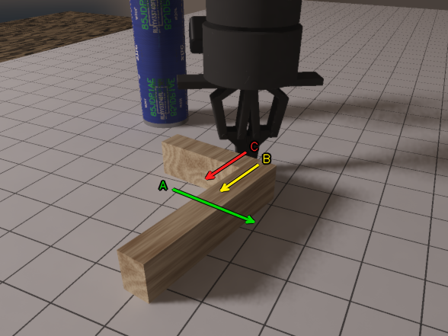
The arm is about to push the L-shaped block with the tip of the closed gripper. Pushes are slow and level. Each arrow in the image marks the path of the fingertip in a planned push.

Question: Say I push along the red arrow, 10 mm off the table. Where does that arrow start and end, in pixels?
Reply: From (245, 152) to (206, 178)

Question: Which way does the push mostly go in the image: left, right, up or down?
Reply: left

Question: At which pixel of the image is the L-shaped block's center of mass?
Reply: (208, 197)

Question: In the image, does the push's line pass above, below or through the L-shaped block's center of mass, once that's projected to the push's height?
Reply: Above it

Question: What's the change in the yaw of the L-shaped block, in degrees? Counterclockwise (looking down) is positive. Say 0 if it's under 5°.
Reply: 17
